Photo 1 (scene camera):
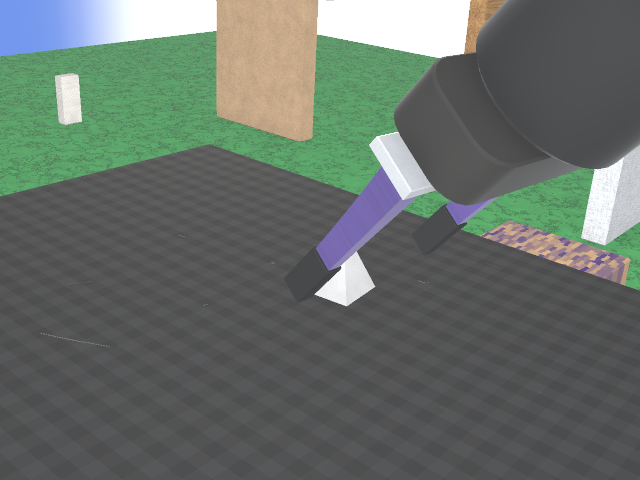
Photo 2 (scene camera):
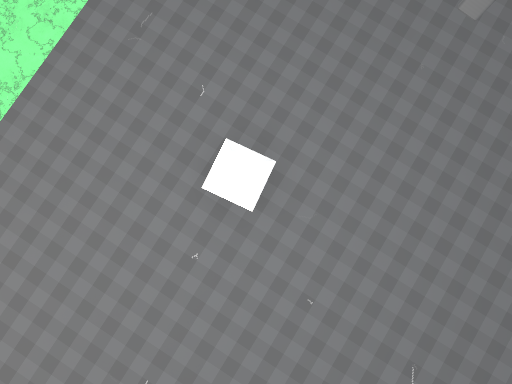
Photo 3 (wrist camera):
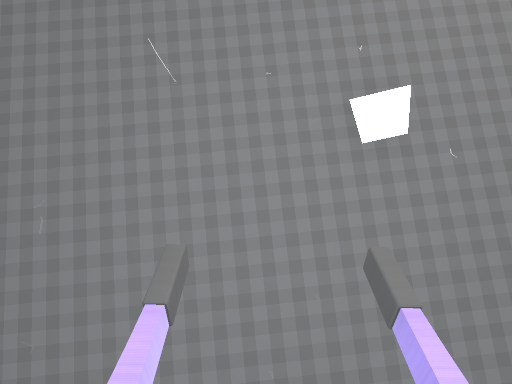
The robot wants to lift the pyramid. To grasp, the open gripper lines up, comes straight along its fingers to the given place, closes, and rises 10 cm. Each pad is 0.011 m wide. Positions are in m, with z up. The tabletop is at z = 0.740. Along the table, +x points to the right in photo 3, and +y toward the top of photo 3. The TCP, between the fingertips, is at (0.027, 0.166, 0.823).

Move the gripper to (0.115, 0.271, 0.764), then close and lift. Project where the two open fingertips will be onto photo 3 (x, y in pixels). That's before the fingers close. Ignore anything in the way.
(338, 97) and (448, 99)

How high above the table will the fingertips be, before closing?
0.024 m

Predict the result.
It's held firmly, and lifts cleanly.

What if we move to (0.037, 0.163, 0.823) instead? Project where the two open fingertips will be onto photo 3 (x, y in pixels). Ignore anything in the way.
(212, 264) and (390, 267)

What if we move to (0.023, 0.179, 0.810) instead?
(189, 227) and (346, 229)
